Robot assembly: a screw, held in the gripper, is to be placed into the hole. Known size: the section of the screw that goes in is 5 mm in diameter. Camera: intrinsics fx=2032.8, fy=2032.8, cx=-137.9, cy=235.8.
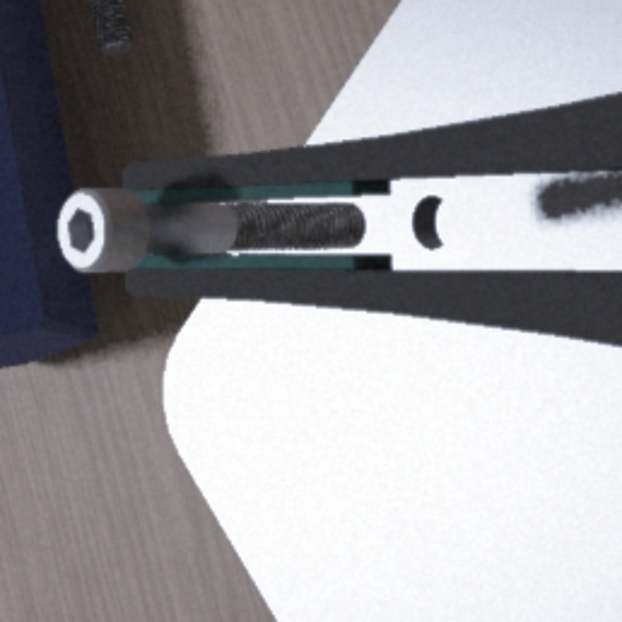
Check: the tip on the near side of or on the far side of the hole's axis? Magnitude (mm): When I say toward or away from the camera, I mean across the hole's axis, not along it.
near side, 1 mm
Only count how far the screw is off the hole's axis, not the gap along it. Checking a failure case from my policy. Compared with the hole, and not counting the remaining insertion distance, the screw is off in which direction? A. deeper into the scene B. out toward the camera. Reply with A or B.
B
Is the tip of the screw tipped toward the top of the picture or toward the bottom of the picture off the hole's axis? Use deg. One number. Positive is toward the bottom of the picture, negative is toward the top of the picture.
0.0
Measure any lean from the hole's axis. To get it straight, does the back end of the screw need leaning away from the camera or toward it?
Away from the camera
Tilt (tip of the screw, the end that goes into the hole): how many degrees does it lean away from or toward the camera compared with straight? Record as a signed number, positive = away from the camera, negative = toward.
1.8°
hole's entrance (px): (431, 222)
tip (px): (350, 225)
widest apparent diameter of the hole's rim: 55 px
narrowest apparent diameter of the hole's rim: 41 px
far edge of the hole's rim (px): (411, 223)
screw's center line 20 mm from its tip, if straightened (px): (196, 228)
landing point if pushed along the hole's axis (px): (441, 223)
